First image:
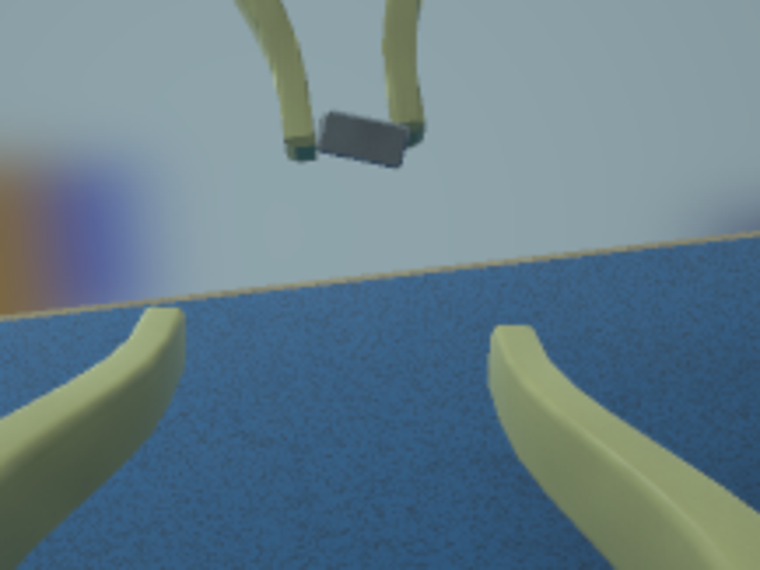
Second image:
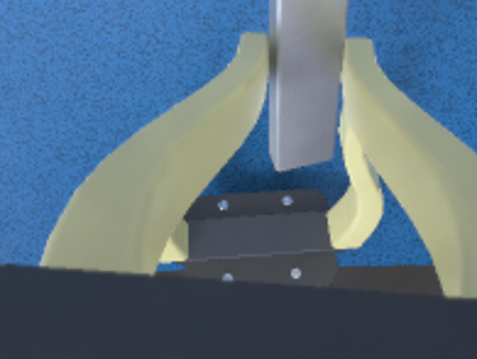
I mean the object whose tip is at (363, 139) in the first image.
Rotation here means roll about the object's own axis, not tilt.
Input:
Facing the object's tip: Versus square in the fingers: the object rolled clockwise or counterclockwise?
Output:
clockwise
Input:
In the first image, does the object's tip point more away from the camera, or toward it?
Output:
toward
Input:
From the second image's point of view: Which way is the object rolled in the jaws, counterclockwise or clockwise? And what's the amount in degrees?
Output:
counterclockwise, 20 deg
